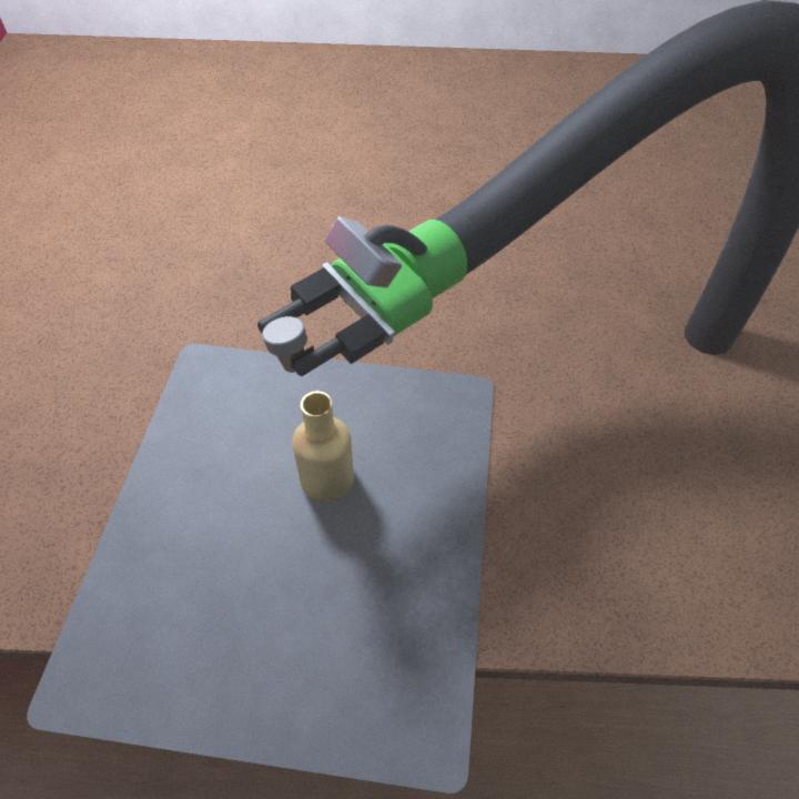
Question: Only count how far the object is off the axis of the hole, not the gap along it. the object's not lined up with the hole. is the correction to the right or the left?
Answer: to the right
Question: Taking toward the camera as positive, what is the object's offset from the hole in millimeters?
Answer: -13 mm
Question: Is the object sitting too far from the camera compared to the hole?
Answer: Yes
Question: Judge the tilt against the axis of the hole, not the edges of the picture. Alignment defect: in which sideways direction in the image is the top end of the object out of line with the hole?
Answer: Left
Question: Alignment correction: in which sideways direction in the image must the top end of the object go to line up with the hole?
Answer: Right
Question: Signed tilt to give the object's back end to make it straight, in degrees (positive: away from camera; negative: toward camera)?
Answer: -10°
